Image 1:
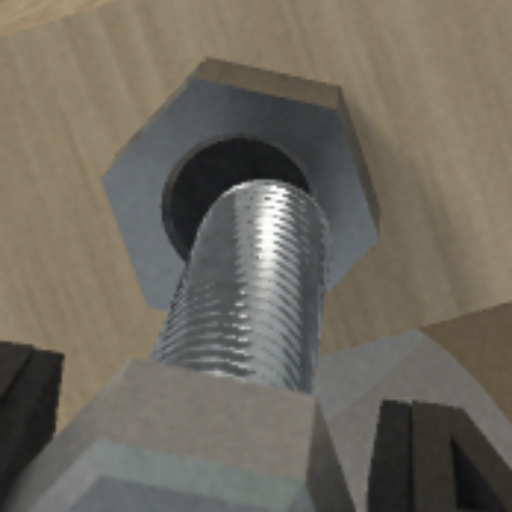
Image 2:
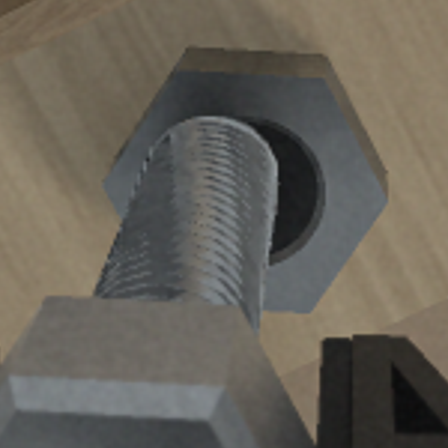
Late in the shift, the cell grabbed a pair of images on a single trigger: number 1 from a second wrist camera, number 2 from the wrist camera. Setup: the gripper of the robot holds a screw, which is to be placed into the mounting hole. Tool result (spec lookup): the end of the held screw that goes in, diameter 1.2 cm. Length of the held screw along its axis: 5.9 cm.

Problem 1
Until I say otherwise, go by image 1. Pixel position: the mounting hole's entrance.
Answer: (240, 209)
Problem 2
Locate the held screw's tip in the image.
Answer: (266, 240)
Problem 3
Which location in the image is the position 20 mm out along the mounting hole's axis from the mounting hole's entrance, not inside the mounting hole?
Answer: (212, 295)
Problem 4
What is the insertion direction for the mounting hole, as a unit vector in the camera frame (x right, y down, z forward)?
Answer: [-0.01, -0.20, 0.98]
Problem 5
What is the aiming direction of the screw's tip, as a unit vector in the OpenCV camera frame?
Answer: [-0.01, -0.20, 0.98]
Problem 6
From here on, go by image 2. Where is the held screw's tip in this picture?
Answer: (212, 178)
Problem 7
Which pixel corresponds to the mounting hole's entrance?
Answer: (245, 193)
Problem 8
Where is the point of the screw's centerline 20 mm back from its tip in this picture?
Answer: (188, 267)
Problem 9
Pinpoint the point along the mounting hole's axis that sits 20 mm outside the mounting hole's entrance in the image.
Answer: (227, 284)
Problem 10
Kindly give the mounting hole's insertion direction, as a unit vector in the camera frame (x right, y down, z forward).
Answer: [-0.01, -0.20, 0.98]
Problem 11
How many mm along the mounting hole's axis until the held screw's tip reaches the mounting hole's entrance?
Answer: 1.5 mm
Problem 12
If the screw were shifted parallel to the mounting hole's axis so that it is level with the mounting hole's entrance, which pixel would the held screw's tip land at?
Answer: (213, 172)
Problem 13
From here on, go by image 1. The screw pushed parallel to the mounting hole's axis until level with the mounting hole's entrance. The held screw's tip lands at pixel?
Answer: (268, 234)
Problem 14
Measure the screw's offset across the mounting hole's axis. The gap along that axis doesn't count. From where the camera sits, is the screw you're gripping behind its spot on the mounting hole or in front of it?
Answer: Behind
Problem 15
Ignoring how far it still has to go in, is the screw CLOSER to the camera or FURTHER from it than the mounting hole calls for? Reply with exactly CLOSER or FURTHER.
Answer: FURTHER
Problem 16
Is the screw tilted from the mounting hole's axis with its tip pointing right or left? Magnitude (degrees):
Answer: 0 degrees
